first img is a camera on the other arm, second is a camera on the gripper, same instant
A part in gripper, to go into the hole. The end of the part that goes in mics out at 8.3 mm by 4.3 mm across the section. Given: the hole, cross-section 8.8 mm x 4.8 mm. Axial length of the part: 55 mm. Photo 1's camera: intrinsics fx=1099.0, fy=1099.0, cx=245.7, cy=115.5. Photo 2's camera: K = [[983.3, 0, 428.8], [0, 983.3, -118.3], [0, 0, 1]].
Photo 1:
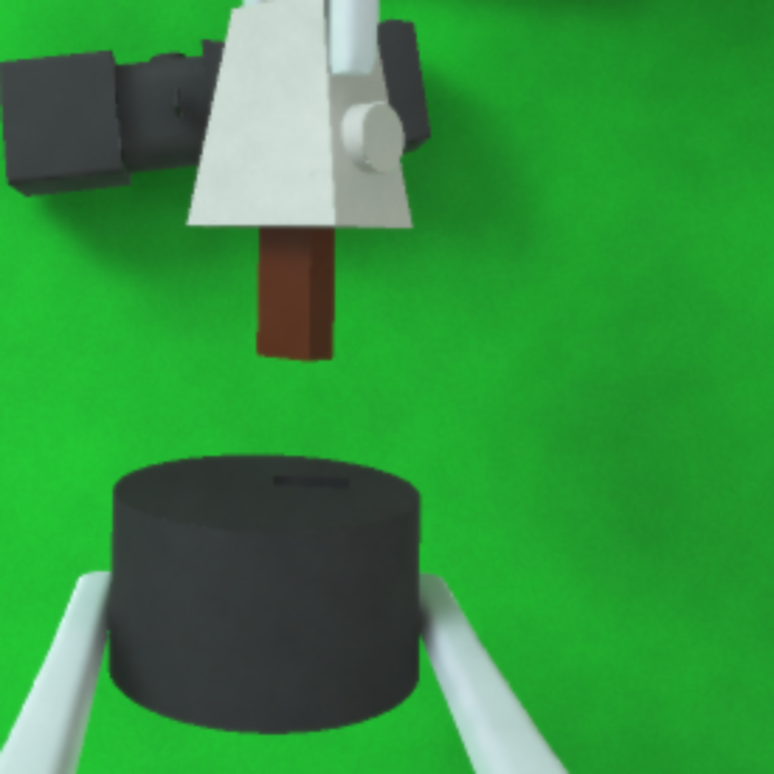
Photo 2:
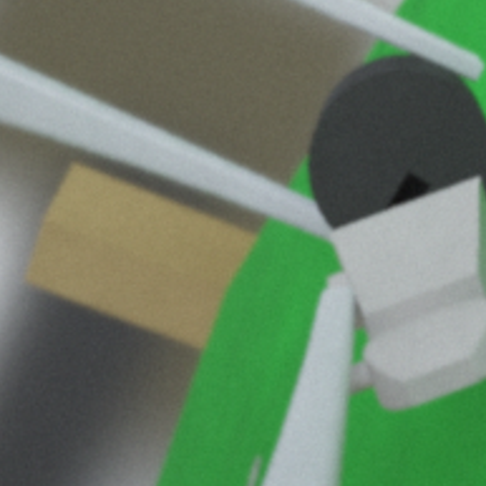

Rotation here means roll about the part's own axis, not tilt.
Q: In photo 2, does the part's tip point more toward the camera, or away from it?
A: Away

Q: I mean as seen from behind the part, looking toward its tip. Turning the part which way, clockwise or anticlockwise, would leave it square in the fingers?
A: Clockwise
